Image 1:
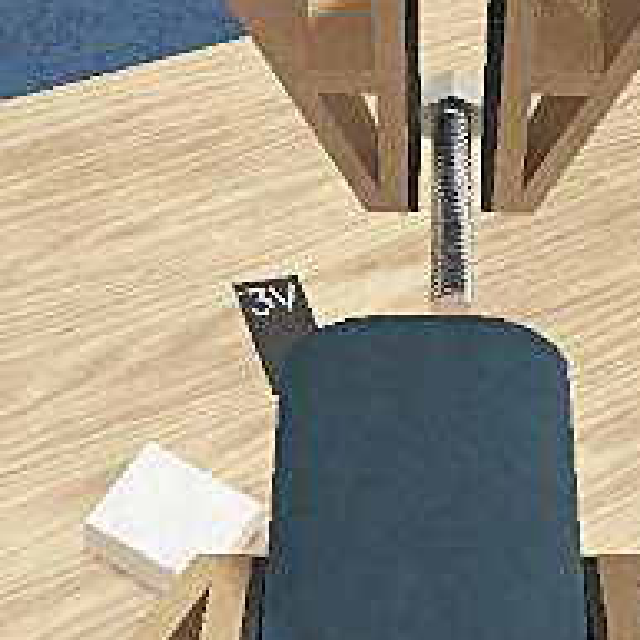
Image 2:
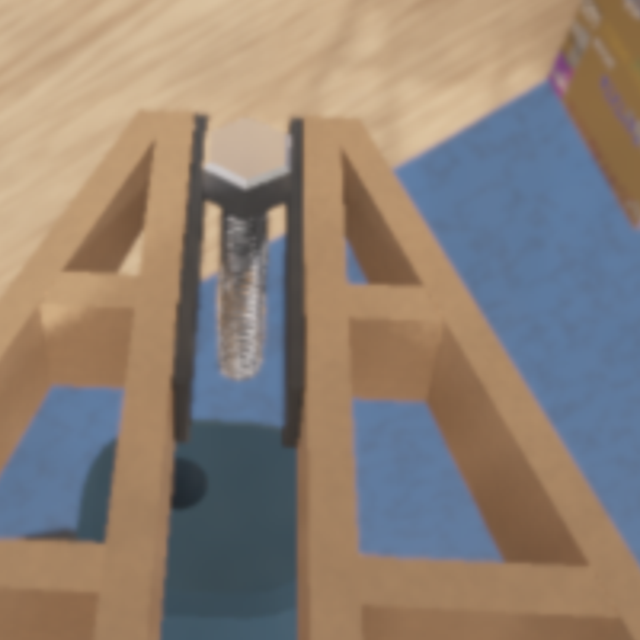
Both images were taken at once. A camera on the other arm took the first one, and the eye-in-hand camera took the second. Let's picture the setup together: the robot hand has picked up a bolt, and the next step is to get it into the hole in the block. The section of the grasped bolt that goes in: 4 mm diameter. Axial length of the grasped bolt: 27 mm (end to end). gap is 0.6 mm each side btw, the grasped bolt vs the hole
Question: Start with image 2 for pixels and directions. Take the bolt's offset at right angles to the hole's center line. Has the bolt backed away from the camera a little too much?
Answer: Yes
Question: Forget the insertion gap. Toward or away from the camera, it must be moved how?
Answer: Toward the camera
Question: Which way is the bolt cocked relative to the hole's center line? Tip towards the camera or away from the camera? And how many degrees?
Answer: away, 2°
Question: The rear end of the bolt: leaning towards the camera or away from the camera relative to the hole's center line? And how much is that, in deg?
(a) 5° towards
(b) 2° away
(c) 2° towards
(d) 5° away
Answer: c
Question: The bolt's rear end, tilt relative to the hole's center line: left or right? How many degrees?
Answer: right, 1°
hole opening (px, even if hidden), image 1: [391, 391]
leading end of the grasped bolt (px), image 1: [451, 307]
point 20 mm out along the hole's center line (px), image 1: [394, 213]
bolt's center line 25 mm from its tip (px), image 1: [451, 109]
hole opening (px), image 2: [179, 483]
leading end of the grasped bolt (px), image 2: [239, 362]
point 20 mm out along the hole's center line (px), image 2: [174, 350]
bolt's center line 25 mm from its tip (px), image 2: [246, 167]
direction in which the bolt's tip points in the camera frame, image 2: [-0.01, 0.74, 0.68]
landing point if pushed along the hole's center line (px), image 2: [237, 442]
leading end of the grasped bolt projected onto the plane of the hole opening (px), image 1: [452, 421]
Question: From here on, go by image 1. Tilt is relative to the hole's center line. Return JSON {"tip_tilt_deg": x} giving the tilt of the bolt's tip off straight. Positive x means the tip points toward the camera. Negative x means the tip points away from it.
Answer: {"tip_tilt_deg": -2}
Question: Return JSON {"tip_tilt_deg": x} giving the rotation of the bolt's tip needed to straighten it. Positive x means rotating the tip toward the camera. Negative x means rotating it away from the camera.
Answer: {"tip_tilt_deg": 2}
